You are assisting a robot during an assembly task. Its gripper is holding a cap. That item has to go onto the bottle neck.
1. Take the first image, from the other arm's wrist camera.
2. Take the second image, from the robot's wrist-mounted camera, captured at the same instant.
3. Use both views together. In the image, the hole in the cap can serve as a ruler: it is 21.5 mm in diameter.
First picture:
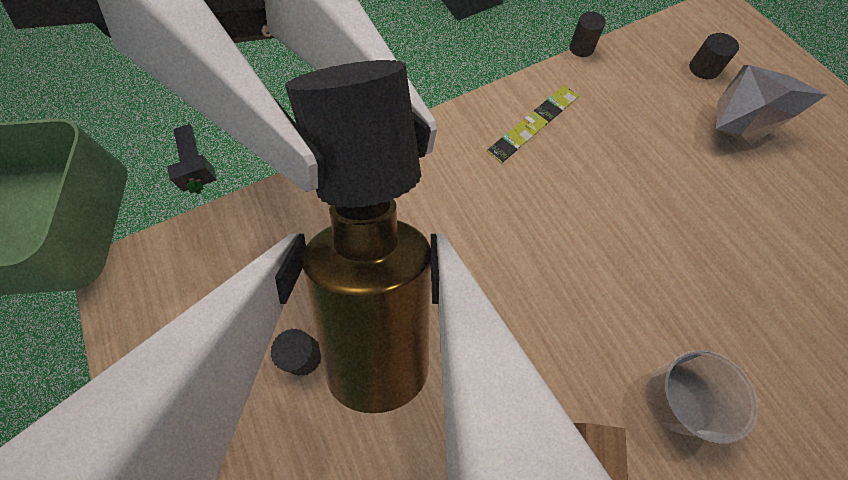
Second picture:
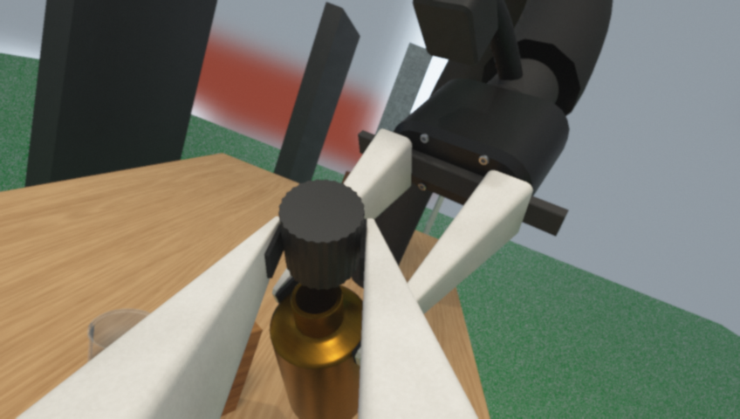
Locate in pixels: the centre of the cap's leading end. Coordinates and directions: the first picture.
(369, 182)
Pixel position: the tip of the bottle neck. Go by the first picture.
(362, 205)
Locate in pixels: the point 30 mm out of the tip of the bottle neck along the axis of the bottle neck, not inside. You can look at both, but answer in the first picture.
(353, 102)
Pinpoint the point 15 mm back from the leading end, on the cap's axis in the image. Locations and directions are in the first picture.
(357, 125)
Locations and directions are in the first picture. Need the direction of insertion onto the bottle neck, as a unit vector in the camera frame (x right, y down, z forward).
[0.00, 0.81, 0.59]
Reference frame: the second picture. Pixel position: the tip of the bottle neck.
(316, 295)
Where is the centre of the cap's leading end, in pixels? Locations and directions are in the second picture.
(322, 257)
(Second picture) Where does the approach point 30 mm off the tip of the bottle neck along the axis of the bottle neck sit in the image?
(309, 238)
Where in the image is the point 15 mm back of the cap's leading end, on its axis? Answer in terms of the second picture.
(322, 232)
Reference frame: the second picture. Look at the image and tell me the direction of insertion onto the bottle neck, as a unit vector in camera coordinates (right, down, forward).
[-0.01, 0.76, 0.65]
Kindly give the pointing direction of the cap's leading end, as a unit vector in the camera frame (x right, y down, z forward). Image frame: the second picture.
[-0.08, 0.67, 0.74]
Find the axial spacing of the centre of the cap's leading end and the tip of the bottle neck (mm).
11.9
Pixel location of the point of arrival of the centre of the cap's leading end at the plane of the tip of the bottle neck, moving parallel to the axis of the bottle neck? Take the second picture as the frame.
(324, 277)
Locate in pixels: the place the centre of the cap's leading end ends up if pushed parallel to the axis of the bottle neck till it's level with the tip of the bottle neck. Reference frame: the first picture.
(372, 220)
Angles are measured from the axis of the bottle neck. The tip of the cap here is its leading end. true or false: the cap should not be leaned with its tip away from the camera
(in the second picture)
true
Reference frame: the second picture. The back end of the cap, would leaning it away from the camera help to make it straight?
Yes
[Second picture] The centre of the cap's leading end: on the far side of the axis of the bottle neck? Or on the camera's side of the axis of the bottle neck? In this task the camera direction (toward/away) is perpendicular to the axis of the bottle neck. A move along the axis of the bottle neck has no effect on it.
far side
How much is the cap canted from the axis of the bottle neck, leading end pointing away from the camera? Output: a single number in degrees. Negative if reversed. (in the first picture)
-4
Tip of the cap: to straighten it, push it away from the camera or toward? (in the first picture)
Away
